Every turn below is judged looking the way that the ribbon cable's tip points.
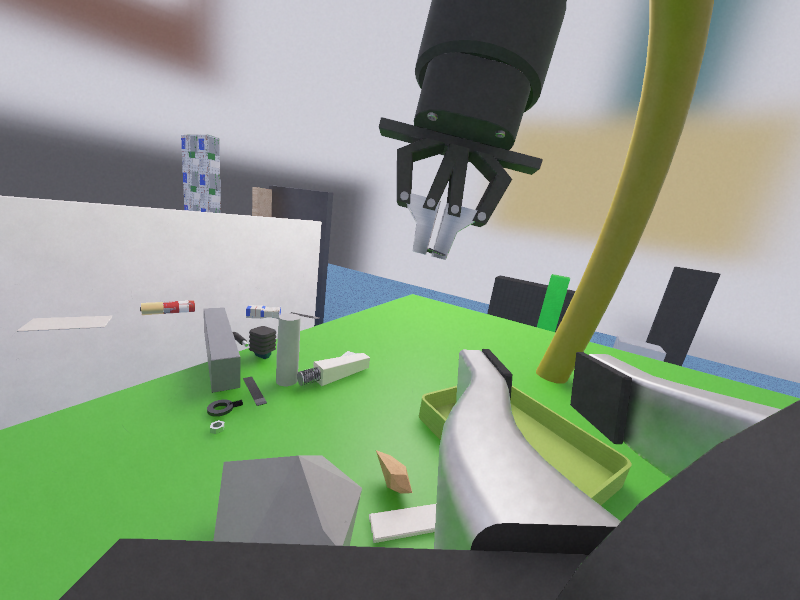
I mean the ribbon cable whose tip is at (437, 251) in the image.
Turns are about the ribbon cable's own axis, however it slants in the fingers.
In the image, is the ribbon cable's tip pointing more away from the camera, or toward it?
toward
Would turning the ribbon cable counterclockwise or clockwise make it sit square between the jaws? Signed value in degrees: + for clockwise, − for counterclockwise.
7.5
